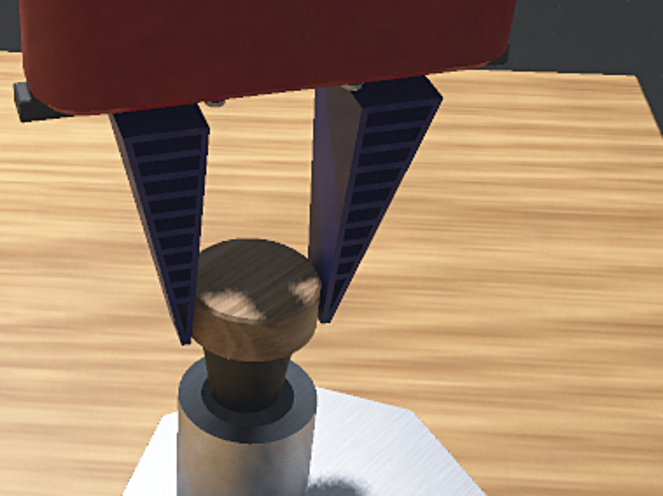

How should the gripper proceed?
Shift the held stopper 0.9 mm right and 2.0 mm closer to the camera. Then push it straight in.
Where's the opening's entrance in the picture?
(247, 393)
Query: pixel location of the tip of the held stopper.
(244, 388)
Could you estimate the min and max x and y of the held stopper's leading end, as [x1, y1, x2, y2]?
[210, 365, 279, 412]
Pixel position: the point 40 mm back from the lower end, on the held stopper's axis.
(251, 283)
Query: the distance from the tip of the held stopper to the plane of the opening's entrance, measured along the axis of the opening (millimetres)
0.2 mm
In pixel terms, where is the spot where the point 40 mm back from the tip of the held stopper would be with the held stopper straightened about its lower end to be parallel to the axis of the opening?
(251, 283)
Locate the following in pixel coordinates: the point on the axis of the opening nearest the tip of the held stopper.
(247, 393)
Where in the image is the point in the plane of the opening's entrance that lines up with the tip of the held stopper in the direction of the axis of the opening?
(244, 389)
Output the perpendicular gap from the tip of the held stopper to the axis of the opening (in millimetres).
2.2 mm
